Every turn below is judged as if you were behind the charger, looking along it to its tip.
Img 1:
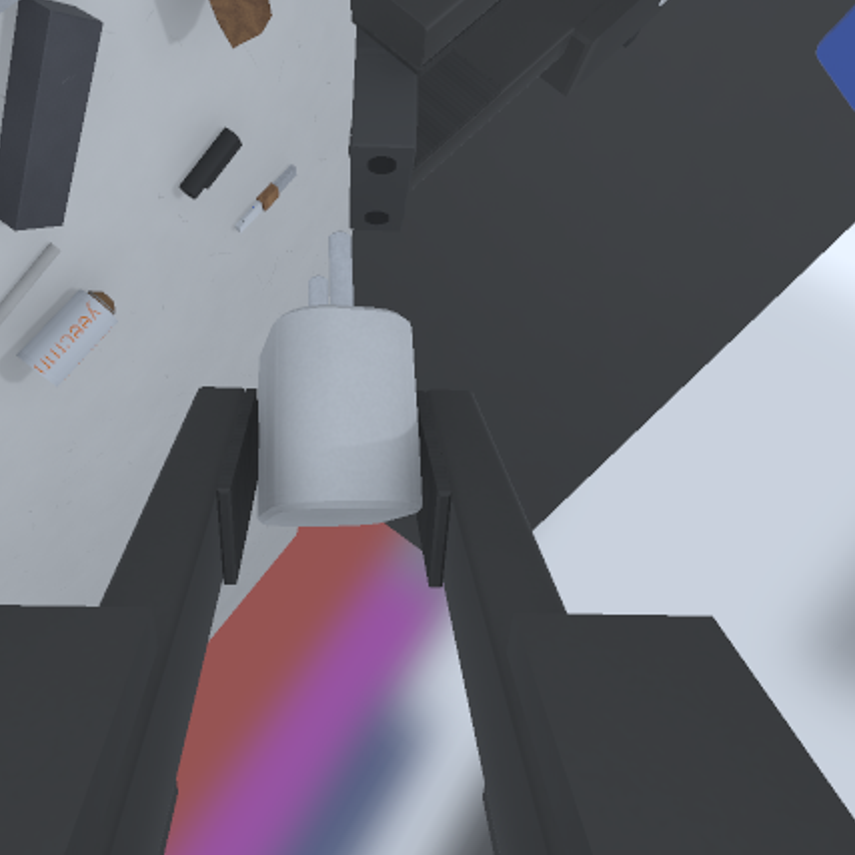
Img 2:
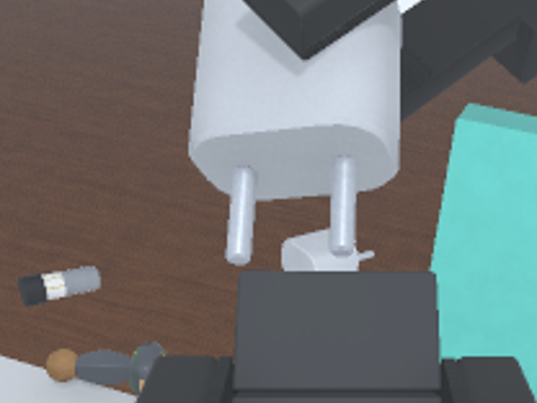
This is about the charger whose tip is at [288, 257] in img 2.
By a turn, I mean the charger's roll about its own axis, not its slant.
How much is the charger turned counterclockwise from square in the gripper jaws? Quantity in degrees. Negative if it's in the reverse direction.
-13.8
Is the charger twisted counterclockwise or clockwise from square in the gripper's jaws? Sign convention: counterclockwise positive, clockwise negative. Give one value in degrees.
-13.8
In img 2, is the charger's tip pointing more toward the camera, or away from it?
Toward
